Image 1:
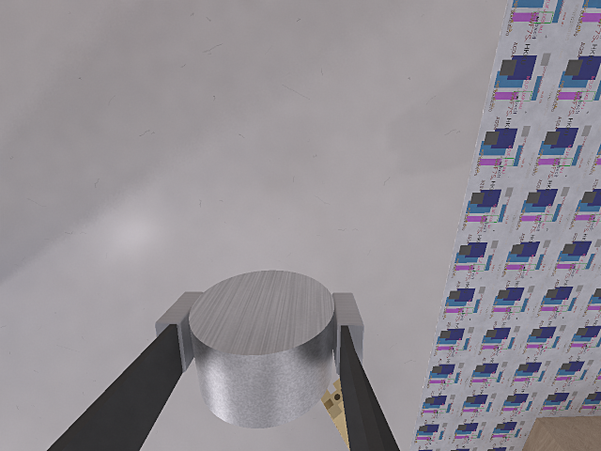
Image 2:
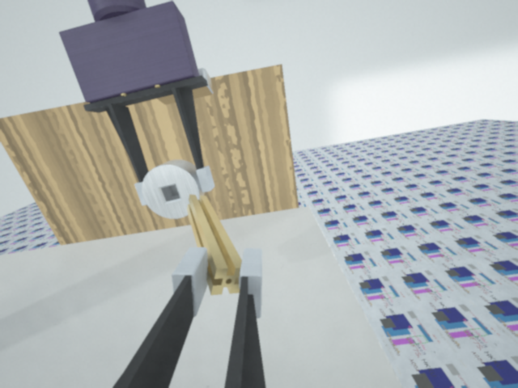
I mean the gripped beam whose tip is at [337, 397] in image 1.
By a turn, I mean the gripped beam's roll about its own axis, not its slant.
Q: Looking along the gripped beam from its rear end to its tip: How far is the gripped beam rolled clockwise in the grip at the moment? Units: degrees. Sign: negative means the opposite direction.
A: 13.8

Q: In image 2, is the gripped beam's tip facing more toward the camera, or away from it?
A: Away
